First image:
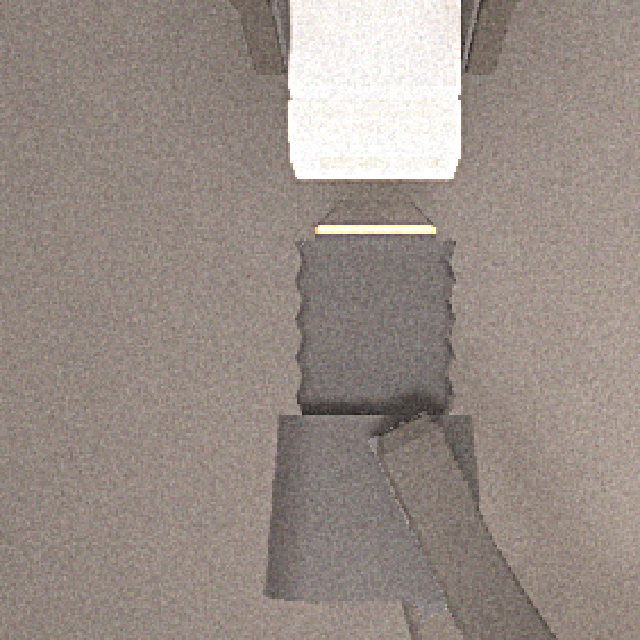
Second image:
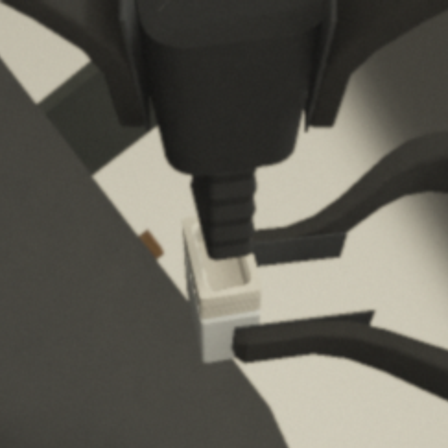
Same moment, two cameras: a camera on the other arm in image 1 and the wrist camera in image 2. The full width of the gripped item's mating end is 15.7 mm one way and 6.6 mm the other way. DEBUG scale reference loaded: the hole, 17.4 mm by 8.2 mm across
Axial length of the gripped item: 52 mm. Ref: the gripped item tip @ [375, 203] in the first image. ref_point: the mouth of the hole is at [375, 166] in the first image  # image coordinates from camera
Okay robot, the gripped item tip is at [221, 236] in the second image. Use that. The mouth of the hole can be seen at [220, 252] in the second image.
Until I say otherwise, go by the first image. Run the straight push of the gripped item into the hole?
Yes. It's lined up and straight, so guide it straight in.
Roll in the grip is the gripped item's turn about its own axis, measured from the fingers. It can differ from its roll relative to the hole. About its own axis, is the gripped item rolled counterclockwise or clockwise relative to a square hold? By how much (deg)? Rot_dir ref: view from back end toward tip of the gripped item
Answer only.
Counterclockwise, 12°
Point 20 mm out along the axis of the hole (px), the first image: [375, 315]
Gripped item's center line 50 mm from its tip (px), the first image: [375, 567]
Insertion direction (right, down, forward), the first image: [0.00, -1.00, -0.07]
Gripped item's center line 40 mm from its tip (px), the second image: [221, 54]
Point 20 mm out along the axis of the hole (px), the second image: [220, 178]
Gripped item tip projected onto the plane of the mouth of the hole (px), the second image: [221, 253]
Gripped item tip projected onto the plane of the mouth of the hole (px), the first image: [375, 166]
